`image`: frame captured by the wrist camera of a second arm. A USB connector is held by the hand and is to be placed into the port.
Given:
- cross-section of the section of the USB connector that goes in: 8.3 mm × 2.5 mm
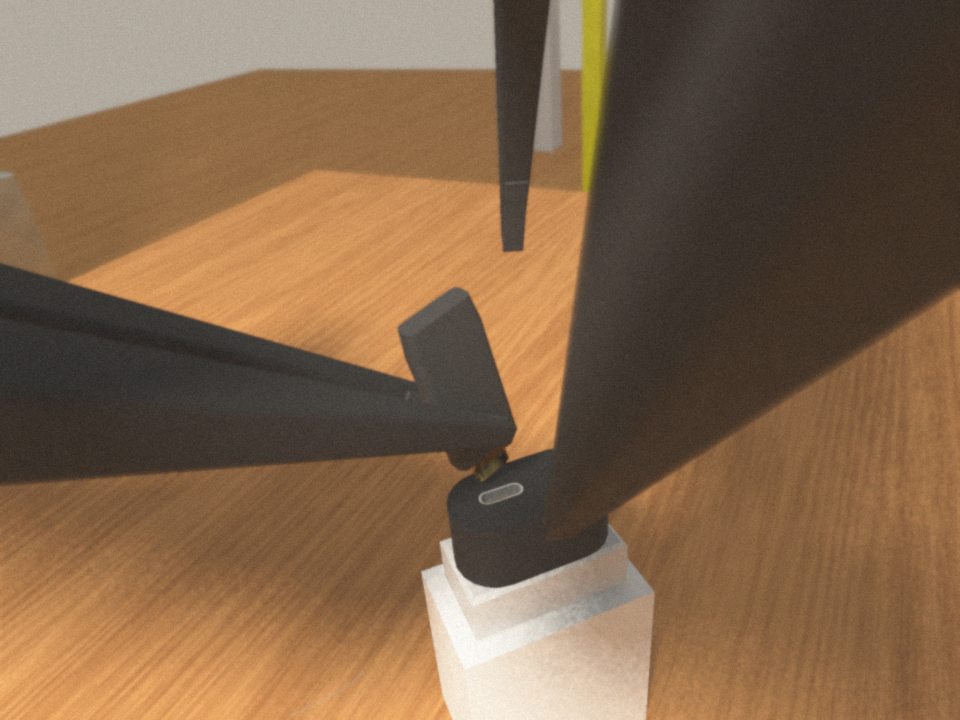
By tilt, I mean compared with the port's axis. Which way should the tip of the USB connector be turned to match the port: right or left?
Left
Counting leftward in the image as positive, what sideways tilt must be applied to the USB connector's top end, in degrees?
-10°
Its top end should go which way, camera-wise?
Away from the camera.
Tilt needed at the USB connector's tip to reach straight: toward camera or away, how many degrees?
Toward, 9°
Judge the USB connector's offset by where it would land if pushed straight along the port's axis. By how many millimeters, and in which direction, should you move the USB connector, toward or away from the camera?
2.8 mm toward the camera
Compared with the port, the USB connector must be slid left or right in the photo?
Right
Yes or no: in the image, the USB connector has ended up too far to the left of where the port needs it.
Yes
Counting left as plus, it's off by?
1.2 mm
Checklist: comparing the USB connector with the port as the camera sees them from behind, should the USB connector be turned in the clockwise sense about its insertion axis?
Yes
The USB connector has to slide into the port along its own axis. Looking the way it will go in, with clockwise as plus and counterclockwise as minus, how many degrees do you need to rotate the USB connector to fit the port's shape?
+17°
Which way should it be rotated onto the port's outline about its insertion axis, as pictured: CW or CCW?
CW
